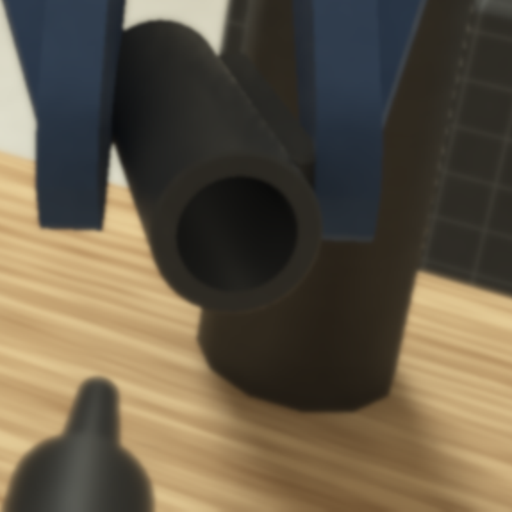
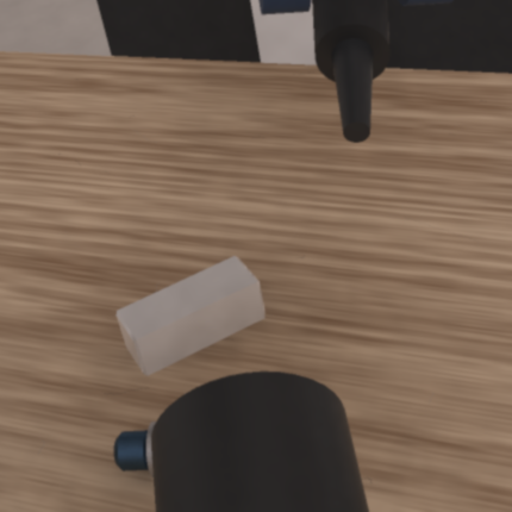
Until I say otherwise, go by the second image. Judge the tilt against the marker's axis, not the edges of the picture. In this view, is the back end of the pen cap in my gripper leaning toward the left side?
No
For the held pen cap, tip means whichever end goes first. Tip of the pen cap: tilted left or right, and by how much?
Left by 10°
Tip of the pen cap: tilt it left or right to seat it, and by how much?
Right by 10°
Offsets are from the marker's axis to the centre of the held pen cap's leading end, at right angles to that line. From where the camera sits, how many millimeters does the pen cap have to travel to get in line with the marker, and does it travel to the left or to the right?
7.7 mm, to the right
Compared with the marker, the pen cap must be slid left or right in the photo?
Right
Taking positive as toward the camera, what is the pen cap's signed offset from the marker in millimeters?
-0.8 mm
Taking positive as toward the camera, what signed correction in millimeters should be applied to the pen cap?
+0.8 mm
